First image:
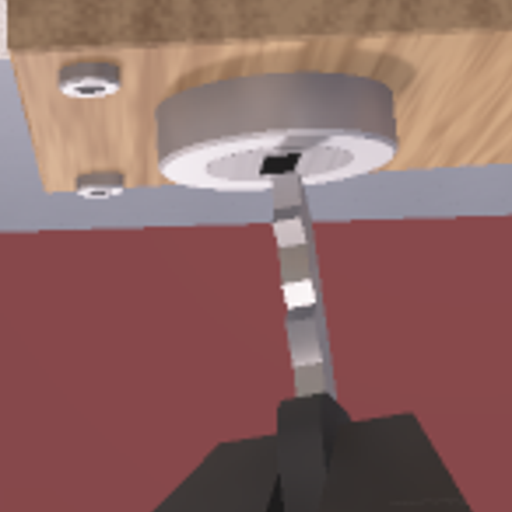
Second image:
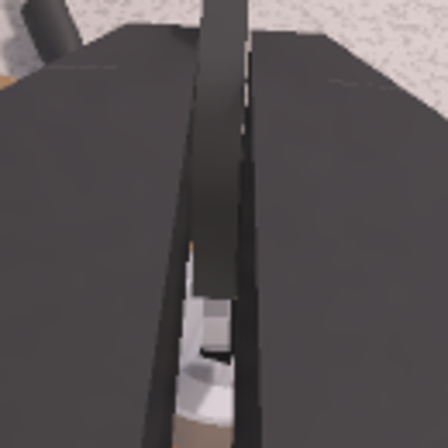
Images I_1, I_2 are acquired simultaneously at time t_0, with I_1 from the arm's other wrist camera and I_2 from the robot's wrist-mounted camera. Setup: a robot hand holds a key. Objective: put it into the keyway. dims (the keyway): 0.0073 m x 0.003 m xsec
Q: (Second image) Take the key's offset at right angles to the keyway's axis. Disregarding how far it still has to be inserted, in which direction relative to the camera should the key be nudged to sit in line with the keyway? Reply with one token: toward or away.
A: away
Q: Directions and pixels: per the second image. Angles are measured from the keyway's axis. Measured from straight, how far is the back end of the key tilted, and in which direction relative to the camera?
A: 6°, toward the camera
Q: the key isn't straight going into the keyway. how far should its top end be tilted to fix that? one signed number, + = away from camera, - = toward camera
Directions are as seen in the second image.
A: +6°
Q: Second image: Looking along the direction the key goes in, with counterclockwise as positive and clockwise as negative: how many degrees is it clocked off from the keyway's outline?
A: 15°
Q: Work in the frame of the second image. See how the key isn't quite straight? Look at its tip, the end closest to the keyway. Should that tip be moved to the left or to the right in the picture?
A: Left
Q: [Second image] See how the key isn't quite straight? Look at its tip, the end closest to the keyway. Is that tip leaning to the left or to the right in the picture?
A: Right
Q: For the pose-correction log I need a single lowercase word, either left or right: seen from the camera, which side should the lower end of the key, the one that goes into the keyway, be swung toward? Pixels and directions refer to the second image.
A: left
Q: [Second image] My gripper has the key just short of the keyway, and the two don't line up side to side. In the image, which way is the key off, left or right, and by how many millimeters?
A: Left, 0.7 mm
